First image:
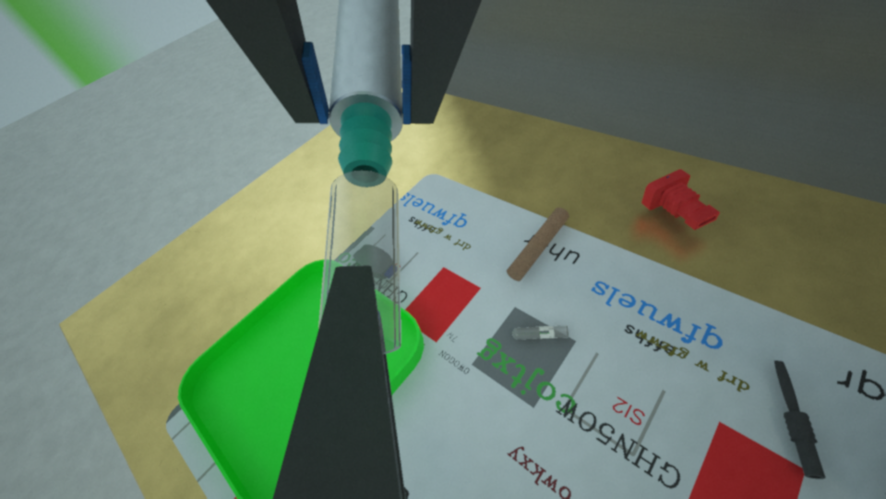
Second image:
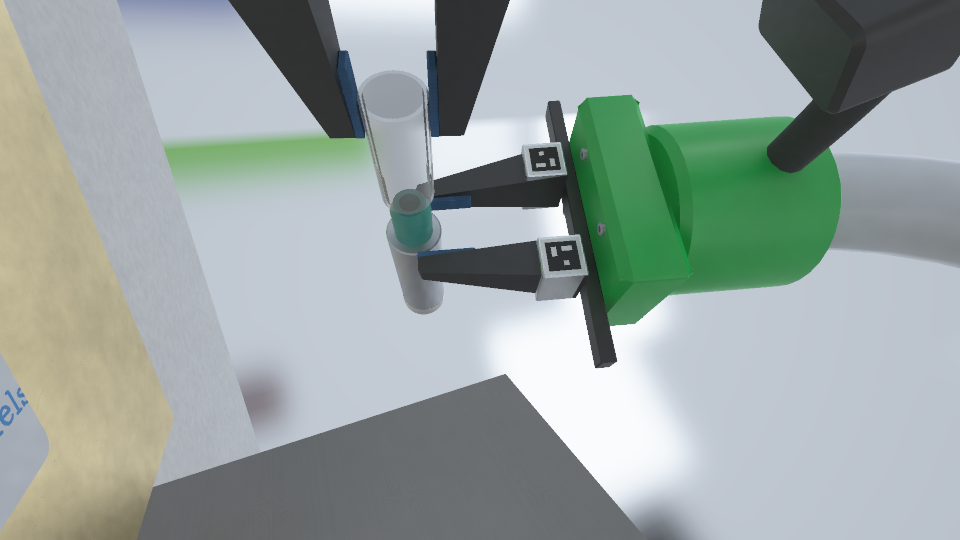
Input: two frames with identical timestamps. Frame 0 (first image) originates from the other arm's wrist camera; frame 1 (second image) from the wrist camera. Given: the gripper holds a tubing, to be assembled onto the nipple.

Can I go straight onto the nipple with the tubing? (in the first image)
Yes. It's lined up and straight, so slide it straight on.
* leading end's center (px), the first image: x=365, y=191
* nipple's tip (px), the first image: x=365, y=174
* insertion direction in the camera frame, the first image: [-0.08, -0.88, 0.47]
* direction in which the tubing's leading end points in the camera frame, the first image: [-0.07, -0.88, 0.47]
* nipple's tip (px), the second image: x=409, y=202
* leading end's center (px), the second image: x=408, y=192
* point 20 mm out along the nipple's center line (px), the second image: x=404, y=168
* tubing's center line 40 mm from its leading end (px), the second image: x=394, y=106
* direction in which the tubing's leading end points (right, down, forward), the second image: [-0.07, 0.42, 0.91]
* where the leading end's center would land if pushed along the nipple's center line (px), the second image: x=409, y=202
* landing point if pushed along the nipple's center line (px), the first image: x=365, y=174
